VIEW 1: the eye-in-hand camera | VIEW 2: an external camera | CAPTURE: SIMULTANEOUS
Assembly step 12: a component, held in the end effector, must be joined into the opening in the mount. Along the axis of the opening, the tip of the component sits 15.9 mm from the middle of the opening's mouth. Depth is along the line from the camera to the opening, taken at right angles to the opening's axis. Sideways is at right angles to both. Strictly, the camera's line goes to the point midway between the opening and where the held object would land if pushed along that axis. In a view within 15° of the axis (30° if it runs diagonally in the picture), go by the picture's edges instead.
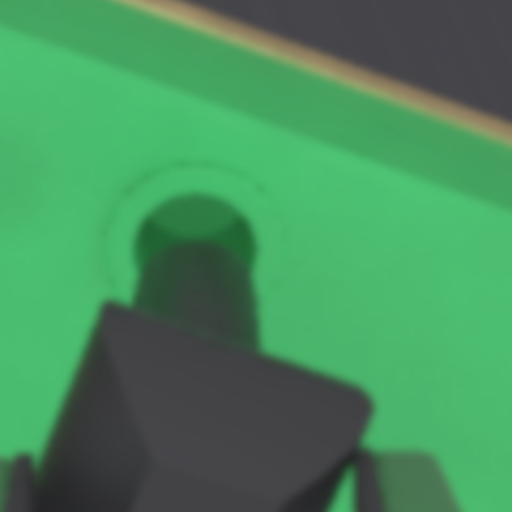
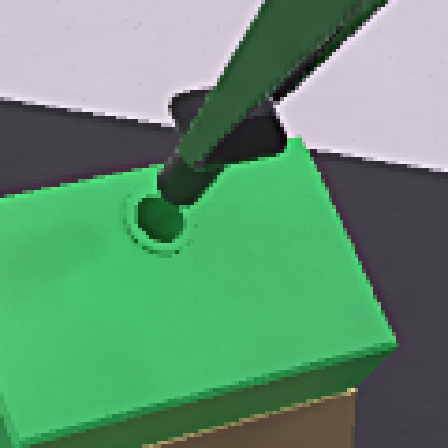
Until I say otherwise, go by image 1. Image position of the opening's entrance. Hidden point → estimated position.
(195, 251)

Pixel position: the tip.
(195, 295)

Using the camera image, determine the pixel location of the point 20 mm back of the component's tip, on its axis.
(196, 381)

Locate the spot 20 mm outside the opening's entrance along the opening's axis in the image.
(196, 326)

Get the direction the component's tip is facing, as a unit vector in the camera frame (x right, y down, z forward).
[-0.04, -0.26, 0.97]

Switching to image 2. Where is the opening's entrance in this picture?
(160, 218)

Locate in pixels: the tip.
(178, 186)

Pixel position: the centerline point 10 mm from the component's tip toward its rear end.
(192, 168)

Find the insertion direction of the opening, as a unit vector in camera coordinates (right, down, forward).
[-0.39, 0.47, 0.79]

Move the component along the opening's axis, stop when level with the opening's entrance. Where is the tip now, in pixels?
(155, 214)

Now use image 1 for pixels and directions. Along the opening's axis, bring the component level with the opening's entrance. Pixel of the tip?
(194, 237)

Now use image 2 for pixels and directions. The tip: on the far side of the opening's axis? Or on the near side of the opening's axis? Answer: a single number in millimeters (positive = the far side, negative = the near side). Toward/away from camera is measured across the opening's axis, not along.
0

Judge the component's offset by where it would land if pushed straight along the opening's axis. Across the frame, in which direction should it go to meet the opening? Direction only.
right

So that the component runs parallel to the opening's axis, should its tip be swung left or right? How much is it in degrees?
0.0°

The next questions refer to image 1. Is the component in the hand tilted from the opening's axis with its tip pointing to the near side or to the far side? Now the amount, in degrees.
0.0°

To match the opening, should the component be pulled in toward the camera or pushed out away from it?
Pushed out

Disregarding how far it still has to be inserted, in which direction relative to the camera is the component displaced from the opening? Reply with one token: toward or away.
toward
